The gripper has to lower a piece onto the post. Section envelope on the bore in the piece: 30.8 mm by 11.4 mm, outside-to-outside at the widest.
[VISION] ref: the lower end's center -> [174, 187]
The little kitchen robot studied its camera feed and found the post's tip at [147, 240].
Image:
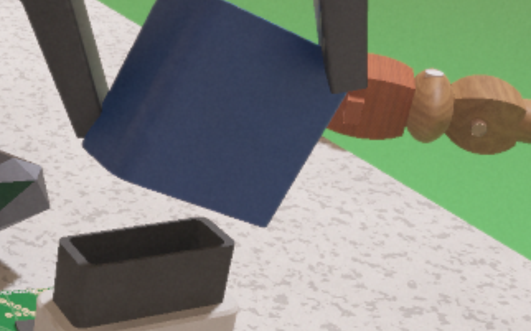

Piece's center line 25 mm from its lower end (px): [252, 47]
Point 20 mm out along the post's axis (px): [163, 135]
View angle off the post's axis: 61°
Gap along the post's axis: 13.2 mm
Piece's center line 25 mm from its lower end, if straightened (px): [199, 39]
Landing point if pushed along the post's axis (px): [163, 257]
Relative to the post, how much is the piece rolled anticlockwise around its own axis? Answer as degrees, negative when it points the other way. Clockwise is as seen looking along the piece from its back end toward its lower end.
-2
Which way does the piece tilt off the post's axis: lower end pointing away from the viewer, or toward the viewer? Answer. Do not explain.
Toward
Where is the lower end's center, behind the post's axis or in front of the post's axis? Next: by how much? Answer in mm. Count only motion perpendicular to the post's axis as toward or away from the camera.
In front, 4.5 mm
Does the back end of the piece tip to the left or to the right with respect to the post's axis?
Right
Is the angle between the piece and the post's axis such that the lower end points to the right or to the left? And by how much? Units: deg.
Left, 19°
